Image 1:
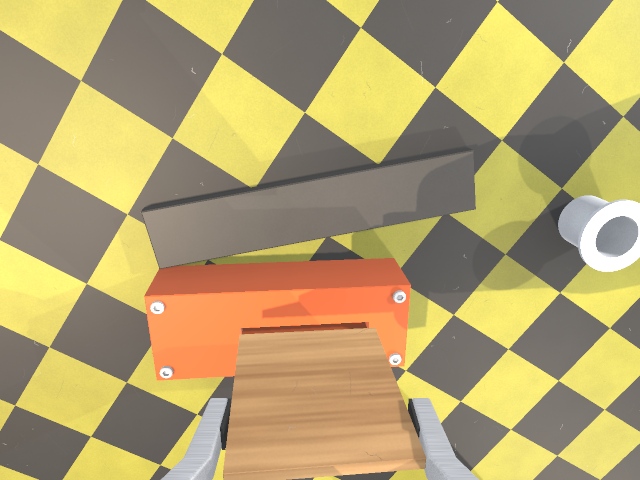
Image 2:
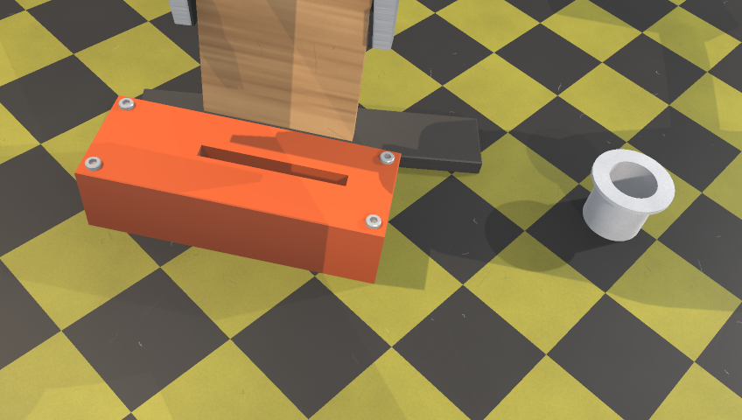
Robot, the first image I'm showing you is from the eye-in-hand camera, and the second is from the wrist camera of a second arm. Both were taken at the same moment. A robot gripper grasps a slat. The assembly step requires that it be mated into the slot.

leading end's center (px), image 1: [308, 334]
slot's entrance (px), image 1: [305, 330]
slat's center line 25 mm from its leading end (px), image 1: [313, 369]
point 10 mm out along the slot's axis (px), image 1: [307, 342]
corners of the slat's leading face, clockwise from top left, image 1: [239, 334], [375, 327], [375, 335], [240, 342]
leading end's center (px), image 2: [279, 122]
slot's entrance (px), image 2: [273, 165]
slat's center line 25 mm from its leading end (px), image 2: [280, 74]
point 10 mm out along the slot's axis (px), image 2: [273, 148]
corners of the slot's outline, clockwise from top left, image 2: [201, 145], [348, 175], [345, 186], [196, 155]
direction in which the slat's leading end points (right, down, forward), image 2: [-0.12, 0.62, 0.77]
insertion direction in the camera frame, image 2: [-0.12, 0.62, 0.77]
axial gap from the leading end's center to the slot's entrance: 16.7 mm
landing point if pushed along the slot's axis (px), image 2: [278, 151]
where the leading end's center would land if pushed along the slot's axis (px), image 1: [305, 315]

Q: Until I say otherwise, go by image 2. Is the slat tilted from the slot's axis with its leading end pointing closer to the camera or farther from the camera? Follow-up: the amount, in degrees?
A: 0.0°

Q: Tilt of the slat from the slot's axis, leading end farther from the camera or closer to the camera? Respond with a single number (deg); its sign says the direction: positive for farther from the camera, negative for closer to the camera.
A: 0.0

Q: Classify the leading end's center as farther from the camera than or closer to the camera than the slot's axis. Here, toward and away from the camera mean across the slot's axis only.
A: farther

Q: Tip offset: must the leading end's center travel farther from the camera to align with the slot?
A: no

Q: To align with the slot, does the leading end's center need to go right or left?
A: left

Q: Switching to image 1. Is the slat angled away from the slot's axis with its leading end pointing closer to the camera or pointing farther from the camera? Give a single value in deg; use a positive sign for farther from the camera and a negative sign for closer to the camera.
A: 0.0
